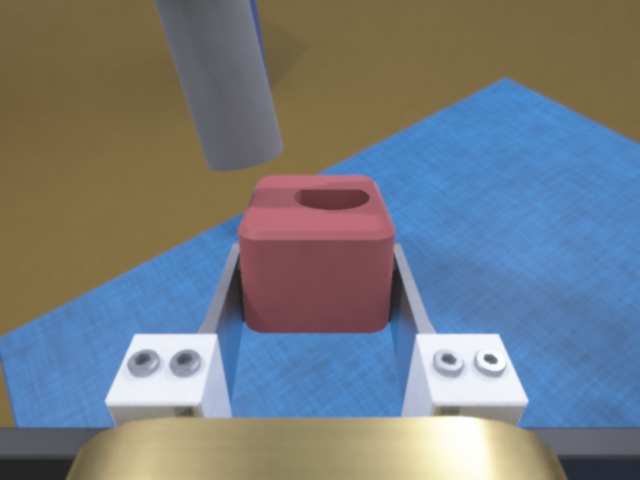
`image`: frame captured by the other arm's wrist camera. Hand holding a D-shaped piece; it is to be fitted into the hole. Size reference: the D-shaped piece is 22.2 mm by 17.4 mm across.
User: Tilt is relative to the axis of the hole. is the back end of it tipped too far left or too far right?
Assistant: left

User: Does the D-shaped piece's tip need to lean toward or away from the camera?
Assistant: It needs to lean toward the camera.

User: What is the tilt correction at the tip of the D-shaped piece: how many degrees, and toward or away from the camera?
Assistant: 3° toward the camera

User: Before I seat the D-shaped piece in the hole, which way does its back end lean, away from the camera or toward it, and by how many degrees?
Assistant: Toward the camera, by 3 degrees.

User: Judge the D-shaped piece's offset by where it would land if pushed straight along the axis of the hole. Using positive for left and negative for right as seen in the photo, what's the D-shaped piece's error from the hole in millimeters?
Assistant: +24.8 mm

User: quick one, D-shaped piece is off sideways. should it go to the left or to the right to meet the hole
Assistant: to the right

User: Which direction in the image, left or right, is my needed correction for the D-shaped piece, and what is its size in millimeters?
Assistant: Right, 24.8 mm

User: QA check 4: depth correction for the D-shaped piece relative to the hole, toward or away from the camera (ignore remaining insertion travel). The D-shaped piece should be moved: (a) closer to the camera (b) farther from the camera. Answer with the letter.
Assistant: a

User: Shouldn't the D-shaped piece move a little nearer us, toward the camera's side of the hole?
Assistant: Yes

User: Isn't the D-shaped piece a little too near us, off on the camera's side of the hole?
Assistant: No
